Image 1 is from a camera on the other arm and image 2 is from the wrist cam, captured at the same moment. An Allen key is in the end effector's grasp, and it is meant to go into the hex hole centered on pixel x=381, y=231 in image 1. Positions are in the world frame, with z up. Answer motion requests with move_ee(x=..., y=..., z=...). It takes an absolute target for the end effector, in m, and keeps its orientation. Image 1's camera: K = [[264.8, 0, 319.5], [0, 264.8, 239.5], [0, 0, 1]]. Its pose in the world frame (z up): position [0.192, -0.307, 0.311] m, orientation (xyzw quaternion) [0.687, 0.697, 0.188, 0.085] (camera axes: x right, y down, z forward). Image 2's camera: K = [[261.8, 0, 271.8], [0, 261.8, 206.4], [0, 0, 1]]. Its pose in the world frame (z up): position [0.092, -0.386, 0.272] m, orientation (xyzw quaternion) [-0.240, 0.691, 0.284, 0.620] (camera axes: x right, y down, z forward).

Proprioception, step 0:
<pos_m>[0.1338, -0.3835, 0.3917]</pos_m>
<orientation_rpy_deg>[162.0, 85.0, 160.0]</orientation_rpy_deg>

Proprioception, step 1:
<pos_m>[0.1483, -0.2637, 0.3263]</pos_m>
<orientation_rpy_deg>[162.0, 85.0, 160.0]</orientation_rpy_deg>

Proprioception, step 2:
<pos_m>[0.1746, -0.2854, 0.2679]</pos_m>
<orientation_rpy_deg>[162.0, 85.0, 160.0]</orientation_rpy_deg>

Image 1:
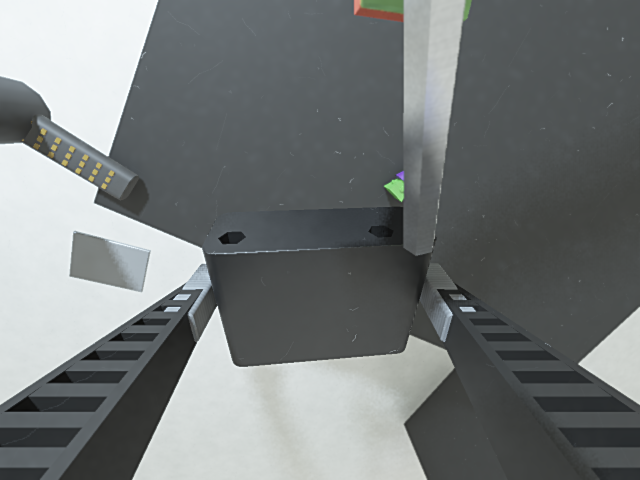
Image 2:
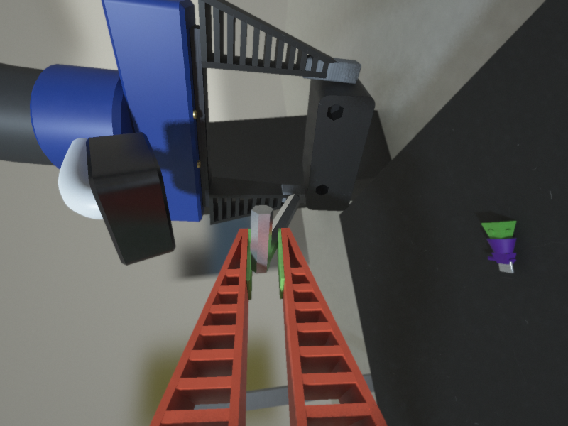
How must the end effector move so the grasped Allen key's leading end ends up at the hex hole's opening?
move_ee(x=0.1775, y=-0.2895, z=0.2485)
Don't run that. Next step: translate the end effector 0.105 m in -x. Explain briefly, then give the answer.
Now at [0.1746, -0.2854, 0.2679]
Move by [-0.1050, 0.0000, 0.0000]
x: 0.1746 - 0.1050 = 0.0696
y: -0.2854 + 0.0000 = -0.2854
z: 0.2679 + 0.0000 = 0.2679
So: move_ee(x=0.0696, y=-0.2854, z=0.2679)
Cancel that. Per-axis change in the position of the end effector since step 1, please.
[0.0263, -0.0217, -0.0584]
